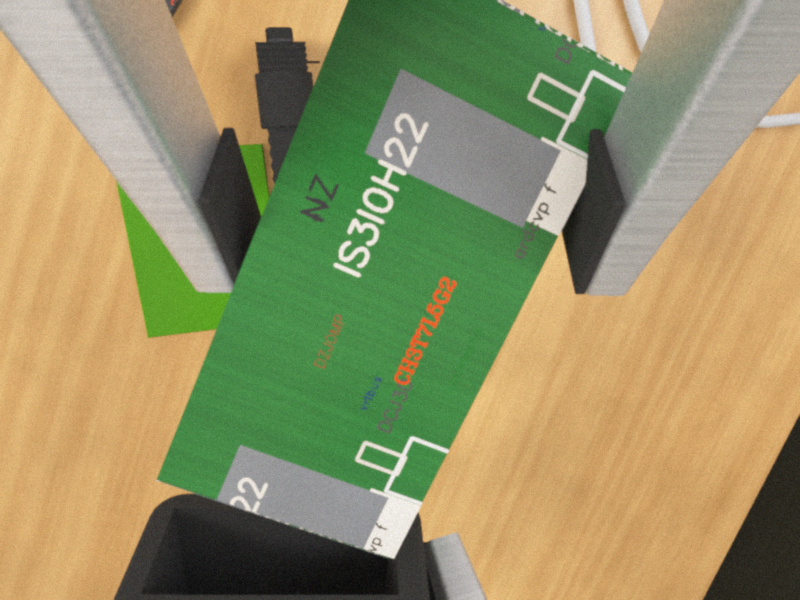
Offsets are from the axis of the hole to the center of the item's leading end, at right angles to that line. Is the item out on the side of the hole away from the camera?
Yes
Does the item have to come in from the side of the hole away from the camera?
Yes
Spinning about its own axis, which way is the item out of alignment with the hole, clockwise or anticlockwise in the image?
It's out clockwise.
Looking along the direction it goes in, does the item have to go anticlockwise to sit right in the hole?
Yes
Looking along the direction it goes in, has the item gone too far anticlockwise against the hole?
No
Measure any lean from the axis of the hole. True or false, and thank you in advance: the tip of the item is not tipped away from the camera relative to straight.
True
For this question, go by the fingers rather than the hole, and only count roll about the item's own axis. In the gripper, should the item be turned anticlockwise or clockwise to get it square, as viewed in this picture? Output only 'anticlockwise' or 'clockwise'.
clockwise
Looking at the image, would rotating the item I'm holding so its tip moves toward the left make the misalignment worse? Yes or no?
Yes
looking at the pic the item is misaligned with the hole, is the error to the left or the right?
to the right
